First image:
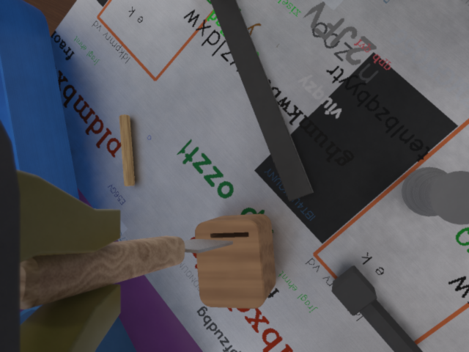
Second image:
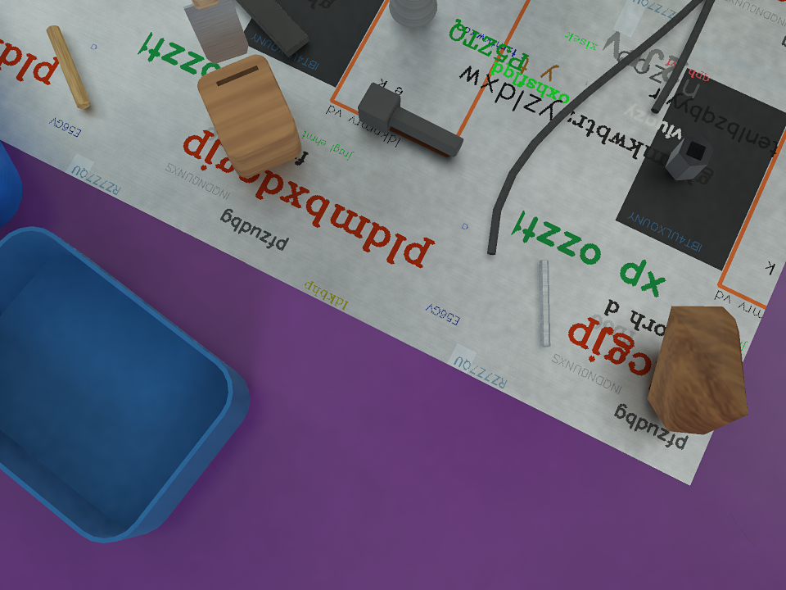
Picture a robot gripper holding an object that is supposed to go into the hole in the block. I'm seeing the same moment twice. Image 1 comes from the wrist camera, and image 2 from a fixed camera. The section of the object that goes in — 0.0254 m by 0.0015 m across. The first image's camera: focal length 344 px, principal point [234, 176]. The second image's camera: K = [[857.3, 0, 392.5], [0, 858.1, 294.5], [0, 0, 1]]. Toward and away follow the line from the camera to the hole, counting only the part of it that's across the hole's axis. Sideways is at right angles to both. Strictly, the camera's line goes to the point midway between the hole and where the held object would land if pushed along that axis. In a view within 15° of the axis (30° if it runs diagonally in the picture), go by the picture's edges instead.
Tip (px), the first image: [217, 240]
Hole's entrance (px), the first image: [229, 235]
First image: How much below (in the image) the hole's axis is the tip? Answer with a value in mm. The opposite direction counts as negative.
-0.3
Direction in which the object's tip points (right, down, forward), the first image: [0.32, 0.10, 0.94]
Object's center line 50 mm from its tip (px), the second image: [209, 6]
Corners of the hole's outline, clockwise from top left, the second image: [215, 82], [256, 65], [258, 69], [217, 86]
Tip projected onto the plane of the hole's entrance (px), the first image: [229, 234]
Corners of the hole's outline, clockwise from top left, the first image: [210, 233], [248, 232], [248, 236], [210, 238]
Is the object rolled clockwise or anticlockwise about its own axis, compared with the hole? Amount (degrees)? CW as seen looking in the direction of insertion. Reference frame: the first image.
Clockwise, 5°
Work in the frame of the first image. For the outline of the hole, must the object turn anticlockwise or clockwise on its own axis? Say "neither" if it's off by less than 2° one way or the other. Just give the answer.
Anticlockwise
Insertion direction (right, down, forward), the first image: [0.31, 0.00, 0.95]
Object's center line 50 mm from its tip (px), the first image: [178, 248]
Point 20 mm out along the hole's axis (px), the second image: [231, 60]
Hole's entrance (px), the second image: [237, 75]
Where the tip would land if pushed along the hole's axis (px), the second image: [237, 75]
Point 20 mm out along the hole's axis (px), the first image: [218, 240]
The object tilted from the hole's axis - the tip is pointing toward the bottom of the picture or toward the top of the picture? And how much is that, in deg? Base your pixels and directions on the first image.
Down, 6°
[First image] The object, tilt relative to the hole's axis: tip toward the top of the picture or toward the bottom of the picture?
Down
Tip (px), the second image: [230, 58]
